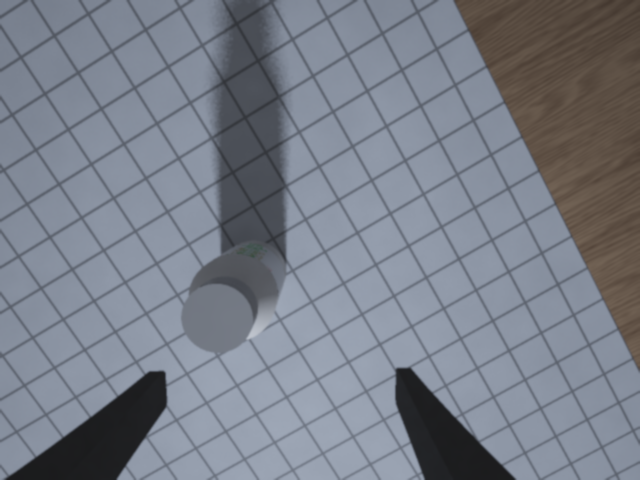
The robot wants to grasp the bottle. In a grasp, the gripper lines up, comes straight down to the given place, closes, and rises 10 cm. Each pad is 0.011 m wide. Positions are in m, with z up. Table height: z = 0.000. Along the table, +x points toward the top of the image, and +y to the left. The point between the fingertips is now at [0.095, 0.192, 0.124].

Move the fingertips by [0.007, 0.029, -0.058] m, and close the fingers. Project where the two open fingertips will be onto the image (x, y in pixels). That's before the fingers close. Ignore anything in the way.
[153, 304] and [301, 303]

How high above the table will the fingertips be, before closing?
0.066 m

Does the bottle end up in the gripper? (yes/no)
yes

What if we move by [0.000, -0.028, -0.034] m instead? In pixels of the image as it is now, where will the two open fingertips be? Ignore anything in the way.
[275, 338] and [446, 336]

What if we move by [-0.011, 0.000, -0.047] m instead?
[214, 353] and [369, 351]
